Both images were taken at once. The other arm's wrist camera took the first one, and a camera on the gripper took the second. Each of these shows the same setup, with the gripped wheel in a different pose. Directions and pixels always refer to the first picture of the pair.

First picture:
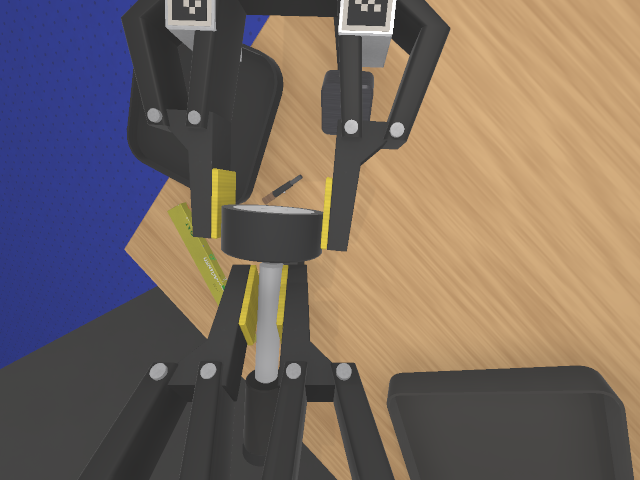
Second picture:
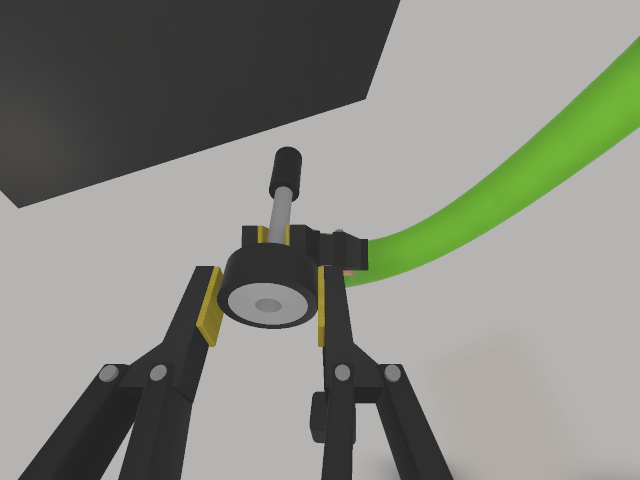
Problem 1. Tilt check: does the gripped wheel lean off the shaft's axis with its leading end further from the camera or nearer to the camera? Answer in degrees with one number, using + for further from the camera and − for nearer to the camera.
0

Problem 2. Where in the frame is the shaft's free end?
(272, 262)

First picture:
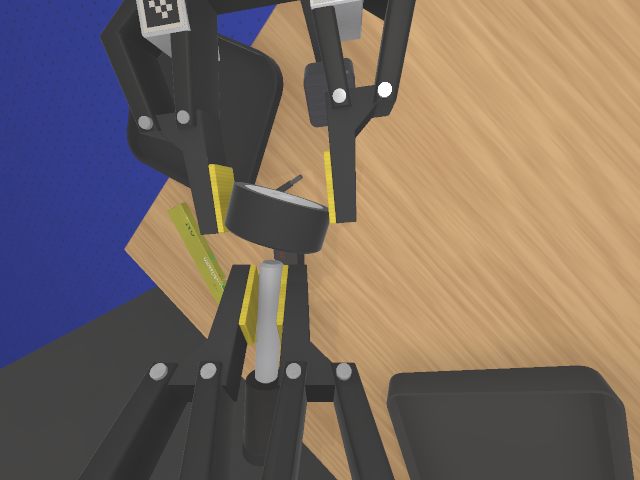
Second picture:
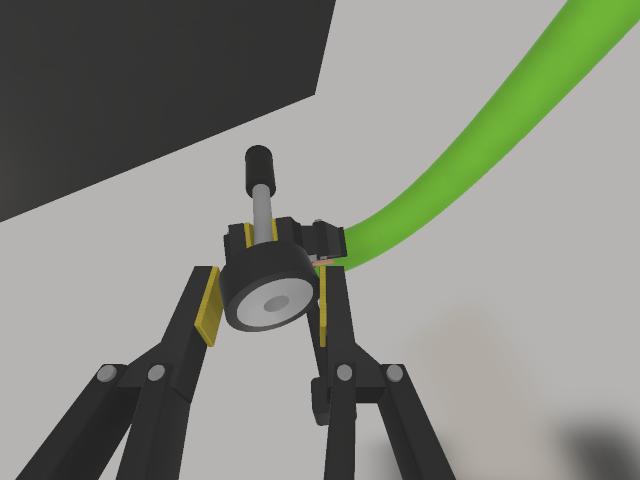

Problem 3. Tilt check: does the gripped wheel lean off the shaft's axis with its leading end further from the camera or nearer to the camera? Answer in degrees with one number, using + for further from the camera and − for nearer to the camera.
4

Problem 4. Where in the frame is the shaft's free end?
(272, 262)

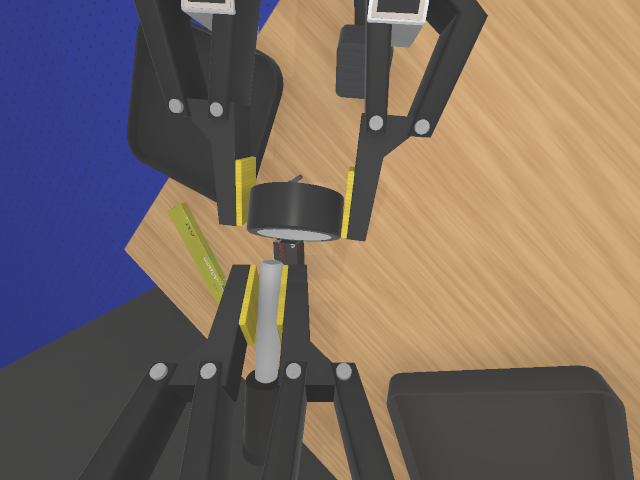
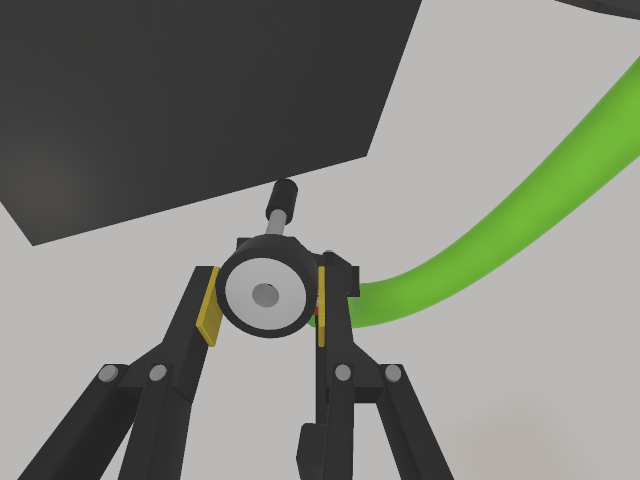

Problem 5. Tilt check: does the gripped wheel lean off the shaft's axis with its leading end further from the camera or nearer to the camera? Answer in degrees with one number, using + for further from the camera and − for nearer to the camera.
-17

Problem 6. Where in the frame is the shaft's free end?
(272, 262)

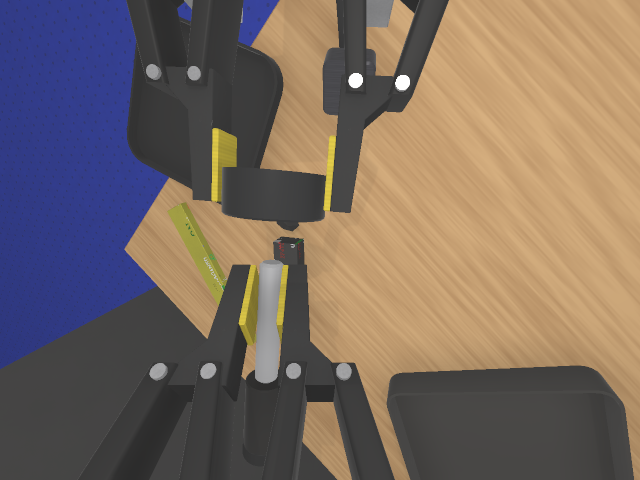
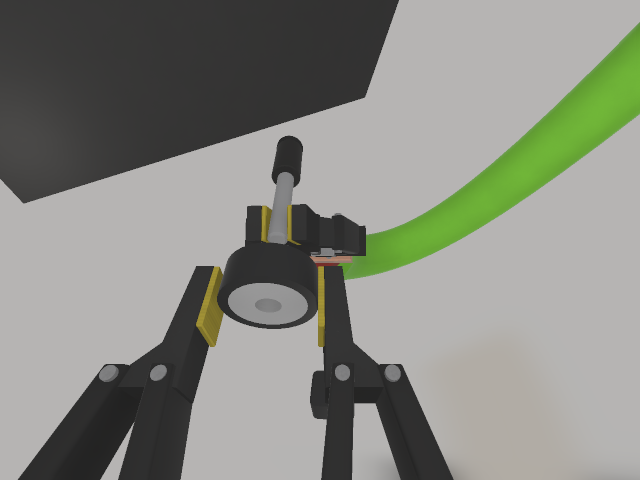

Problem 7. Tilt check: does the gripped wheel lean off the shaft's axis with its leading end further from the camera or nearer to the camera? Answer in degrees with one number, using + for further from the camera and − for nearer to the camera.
0

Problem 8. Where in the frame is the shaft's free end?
(272, 262)
